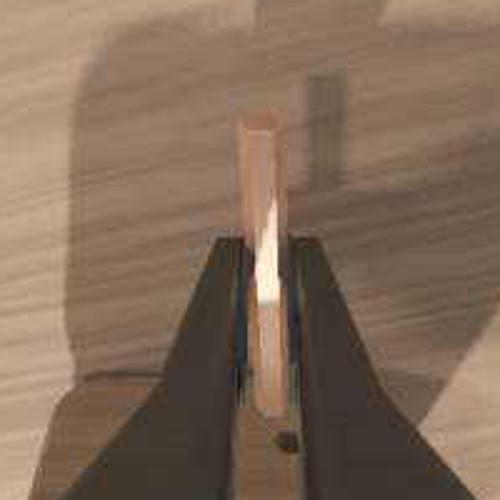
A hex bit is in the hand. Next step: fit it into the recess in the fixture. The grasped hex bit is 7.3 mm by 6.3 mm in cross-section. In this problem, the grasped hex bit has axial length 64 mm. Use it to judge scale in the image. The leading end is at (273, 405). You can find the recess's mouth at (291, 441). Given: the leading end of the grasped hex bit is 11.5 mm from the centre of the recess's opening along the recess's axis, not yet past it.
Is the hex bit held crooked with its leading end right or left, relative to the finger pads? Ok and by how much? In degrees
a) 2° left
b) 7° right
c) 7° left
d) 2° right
d
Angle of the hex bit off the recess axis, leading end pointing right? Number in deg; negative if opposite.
2
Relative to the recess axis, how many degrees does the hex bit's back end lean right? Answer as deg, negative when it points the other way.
-2
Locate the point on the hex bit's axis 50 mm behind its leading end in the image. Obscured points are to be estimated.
(264, 198)
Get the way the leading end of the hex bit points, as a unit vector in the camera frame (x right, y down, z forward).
[0.03, 0.80, 0.60]
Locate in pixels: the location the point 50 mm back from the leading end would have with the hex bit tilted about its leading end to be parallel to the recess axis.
(274, 198)
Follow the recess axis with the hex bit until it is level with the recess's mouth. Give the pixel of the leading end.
(273, 441)
